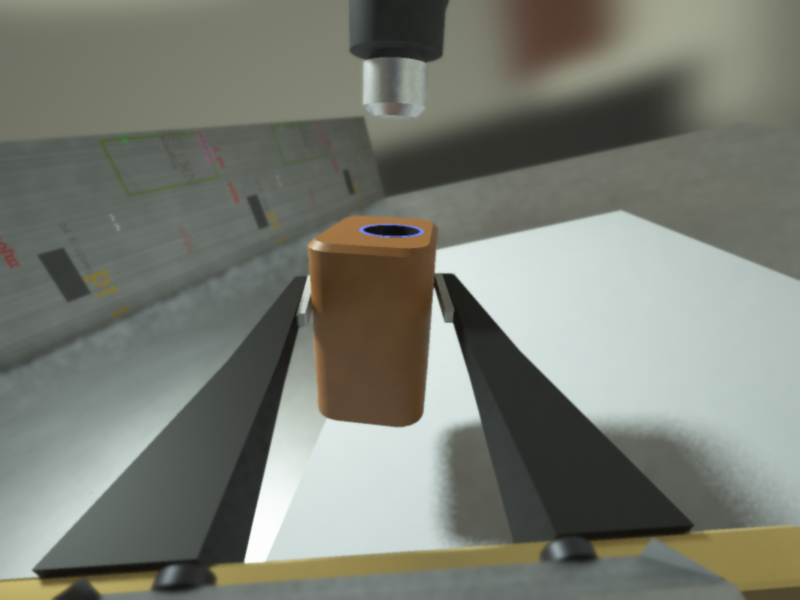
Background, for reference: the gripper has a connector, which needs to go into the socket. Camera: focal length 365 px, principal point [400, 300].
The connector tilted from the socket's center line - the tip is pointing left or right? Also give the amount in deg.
0 degrees
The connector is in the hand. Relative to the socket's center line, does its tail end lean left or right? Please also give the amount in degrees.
0 degrees
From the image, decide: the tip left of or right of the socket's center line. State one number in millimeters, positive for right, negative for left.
0.0
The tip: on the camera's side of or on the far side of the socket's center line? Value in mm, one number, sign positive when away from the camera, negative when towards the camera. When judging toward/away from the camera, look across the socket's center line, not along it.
0.0
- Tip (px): [394, 117]
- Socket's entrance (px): [391, 230]
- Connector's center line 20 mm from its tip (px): [397, 24]
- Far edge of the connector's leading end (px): [394, 118]
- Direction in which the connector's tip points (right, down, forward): [-0.03, 0.93, 0.38]
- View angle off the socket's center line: 79 degrees
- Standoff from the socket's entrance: 29.5 mm
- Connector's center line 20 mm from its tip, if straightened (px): [397, 24]
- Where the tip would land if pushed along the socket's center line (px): [391, 230]
